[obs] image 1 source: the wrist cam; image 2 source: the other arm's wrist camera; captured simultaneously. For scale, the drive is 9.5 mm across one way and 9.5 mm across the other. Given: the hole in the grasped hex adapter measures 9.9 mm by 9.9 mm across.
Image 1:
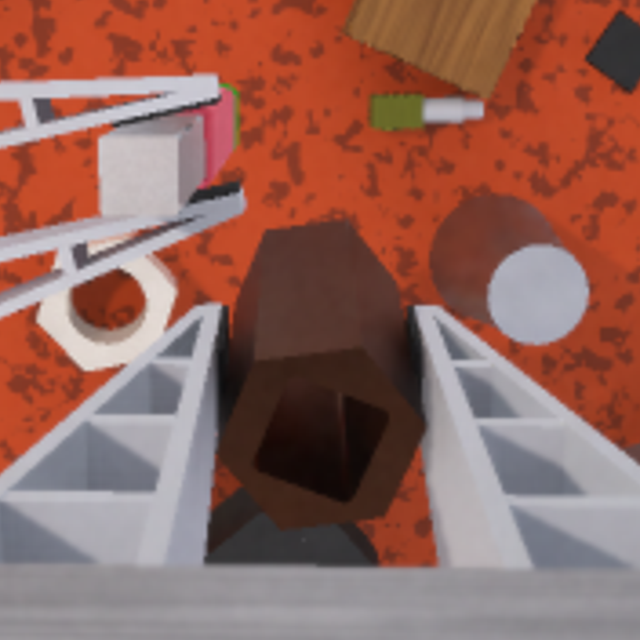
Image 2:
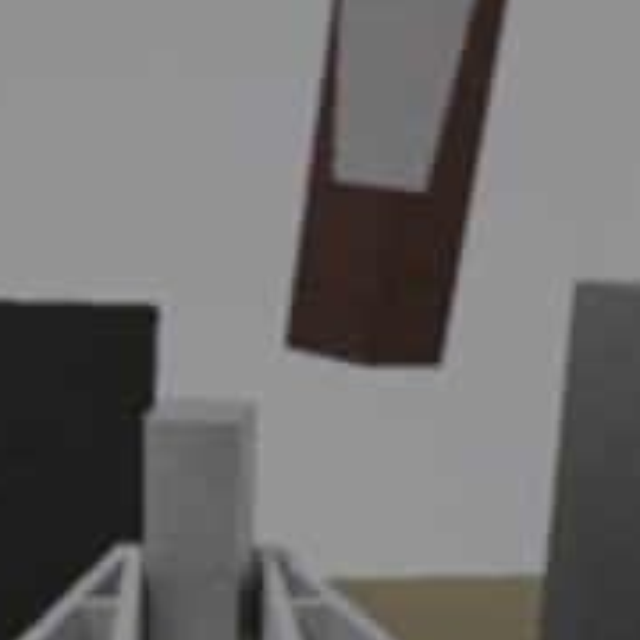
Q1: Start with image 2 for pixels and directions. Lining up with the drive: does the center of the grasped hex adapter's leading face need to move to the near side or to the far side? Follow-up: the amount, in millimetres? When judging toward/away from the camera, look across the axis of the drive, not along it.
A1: 18.8 mm to the near side
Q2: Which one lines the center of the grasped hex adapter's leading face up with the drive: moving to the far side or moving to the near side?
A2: near side
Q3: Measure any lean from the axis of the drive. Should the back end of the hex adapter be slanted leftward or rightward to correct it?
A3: It should be slanted leftward.
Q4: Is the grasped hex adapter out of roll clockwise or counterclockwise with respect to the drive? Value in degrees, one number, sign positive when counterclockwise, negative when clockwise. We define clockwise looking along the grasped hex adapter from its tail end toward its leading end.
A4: -22
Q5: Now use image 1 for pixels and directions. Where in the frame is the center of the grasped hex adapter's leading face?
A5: (315, 291)
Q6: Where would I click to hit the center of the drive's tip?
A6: (138, 176)
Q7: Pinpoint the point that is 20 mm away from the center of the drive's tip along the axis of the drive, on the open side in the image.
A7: (115, 196)
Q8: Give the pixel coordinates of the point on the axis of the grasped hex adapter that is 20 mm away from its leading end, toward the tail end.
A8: (317, 347)
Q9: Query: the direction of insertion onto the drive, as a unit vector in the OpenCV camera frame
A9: [0.04, -0.23, 0.97]
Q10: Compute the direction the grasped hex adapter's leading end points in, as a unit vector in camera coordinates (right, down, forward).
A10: [0.02, -0.34, 0.94]
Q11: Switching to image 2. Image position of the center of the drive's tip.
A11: (201, 410)
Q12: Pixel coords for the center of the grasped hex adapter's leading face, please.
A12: (361, 350)
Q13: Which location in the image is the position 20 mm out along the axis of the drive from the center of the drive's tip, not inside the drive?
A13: (202, 200)
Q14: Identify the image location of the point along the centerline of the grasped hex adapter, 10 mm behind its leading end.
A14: (375, 257)
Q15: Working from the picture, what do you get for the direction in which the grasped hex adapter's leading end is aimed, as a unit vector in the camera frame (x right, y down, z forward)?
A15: [-0.11, 0.93, 0.36]
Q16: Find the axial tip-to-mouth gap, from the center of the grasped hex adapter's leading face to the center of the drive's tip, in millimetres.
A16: 2.4
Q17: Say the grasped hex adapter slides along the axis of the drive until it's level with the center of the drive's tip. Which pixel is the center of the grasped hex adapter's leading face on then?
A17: (360, 372)
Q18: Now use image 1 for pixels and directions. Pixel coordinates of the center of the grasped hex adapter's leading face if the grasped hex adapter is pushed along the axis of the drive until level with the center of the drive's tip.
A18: (315, 288)
